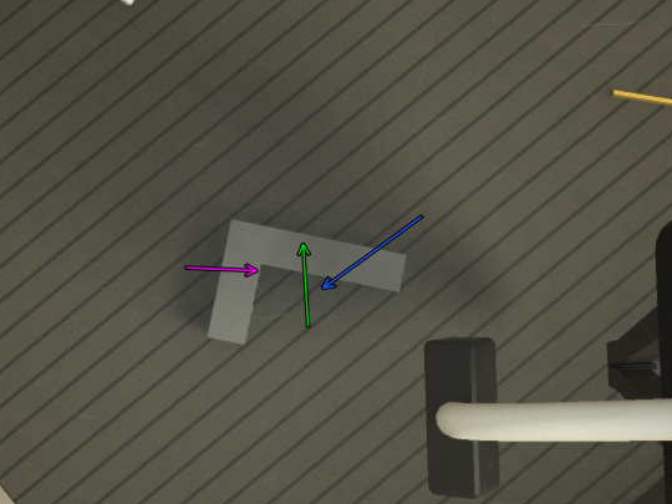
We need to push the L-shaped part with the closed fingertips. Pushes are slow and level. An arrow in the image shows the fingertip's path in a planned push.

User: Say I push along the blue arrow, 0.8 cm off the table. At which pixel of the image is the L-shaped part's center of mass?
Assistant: [289, 270]

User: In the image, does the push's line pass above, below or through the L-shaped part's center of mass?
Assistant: Below it

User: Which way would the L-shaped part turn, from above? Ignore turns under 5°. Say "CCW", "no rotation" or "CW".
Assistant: CW
